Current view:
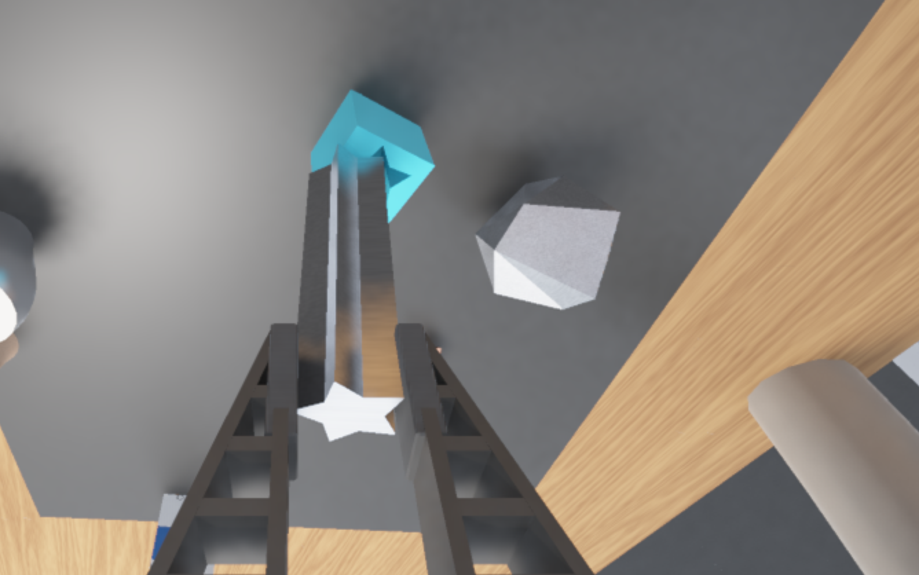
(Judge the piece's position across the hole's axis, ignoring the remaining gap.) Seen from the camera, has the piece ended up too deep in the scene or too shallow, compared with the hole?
Too shallow

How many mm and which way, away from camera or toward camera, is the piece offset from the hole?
6.2 mm toward the camera.

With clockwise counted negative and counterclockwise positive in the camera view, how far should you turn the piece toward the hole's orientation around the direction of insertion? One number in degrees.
-28.5°

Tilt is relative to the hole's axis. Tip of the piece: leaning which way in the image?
Right

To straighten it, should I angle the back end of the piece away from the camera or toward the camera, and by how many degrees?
Toward the camera, 4.2 degrees

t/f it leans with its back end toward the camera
false

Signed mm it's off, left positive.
8.6 mm

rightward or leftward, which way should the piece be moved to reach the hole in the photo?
rightward
